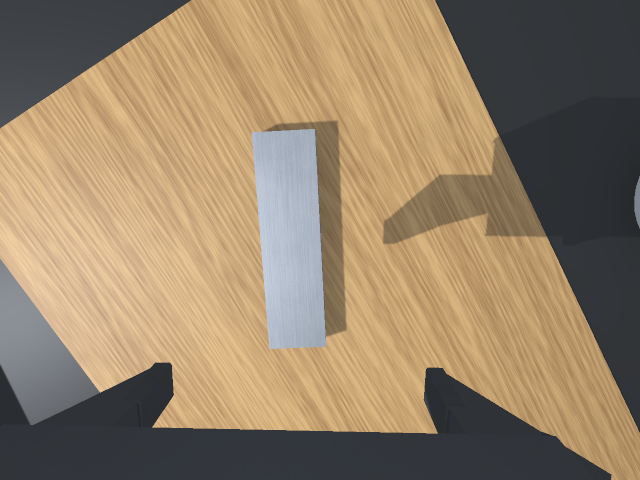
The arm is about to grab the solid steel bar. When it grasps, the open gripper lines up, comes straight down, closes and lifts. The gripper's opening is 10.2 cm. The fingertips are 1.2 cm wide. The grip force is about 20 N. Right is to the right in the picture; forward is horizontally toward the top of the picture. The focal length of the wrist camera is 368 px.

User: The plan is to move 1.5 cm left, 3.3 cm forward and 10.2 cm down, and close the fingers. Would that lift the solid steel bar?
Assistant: Yes.
